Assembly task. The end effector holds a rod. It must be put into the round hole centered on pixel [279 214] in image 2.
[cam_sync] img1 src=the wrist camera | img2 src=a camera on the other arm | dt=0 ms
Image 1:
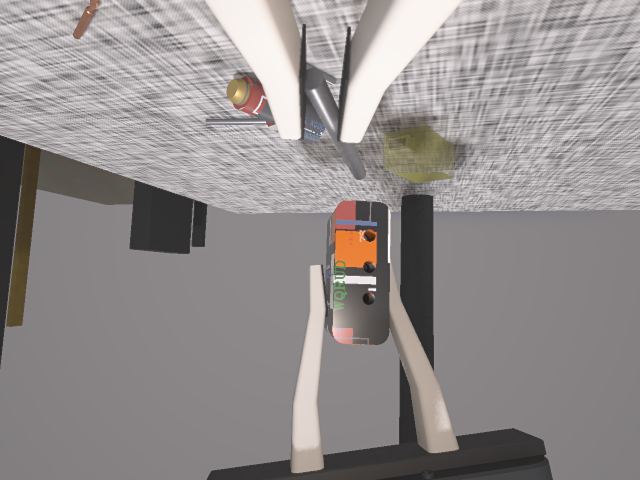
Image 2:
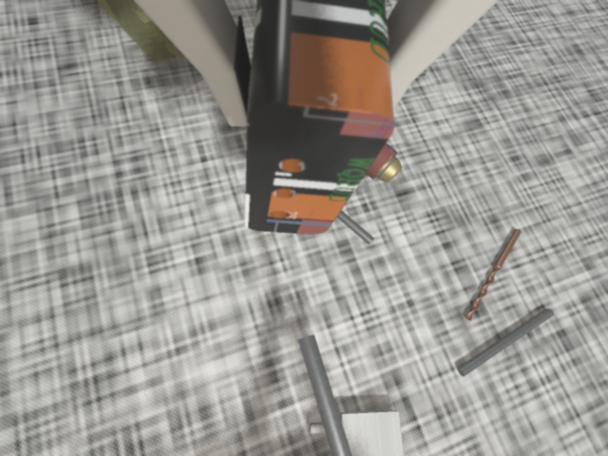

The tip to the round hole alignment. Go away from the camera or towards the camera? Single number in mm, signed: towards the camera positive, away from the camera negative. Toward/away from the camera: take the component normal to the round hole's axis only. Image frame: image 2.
+18.3

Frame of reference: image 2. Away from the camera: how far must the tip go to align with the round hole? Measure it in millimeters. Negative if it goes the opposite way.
-18.3

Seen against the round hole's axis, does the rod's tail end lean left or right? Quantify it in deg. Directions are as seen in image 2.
18.7 degrees right

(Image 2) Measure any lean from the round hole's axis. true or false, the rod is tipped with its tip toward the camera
true
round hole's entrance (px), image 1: (369, 235)
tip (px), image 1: (359, 173)
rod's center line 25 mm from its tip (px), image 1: (346, 147)
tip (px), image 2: (306, 336)
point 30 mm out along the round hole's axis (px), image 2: (274, 343)
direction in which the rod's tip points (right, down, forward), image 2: [-0.30, -0.91, 0.27]
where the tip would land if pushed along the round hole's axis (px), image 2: (307, 238)
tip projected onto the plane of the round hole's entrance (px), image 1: (347, 192)
